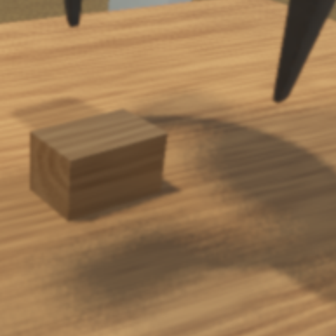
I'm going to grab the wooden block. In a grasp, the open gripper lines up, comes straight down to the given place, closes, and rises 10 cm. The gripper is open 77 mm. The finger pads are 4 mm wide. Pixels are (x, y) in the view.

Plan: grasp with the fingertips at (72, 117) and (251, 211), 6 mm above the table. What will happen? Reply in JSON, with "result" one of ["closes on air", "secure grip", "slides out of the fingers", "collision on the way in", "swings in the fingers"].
{"result": "slides out of the fingers"}
